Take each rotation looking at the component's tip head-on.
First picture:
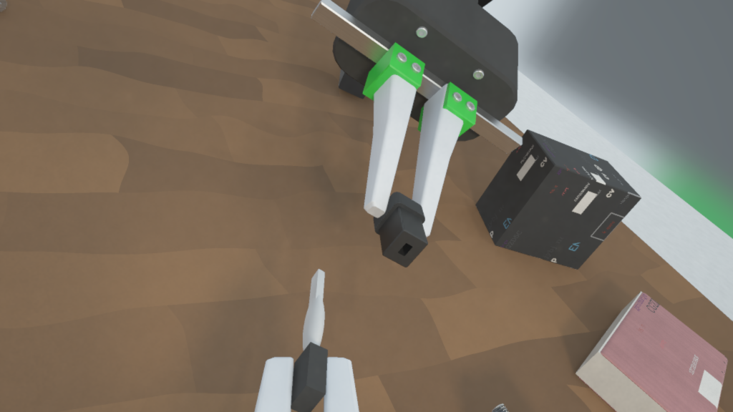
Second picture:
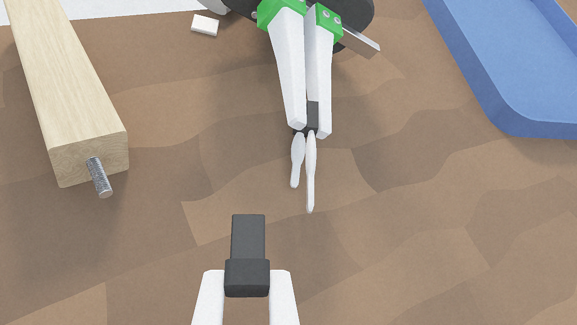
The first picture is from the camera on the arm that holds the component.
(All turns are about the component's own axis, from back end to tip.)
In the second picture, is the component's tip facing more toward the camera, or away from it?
Toward

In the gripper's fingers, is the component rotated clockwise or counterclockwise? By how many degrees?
Counterclockwise, 28.6 degrees

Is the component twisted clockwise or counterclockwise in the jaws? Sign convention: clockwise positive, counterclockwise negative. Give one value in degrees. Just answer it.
-28.6

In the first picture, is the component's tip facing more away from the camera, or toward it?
Away
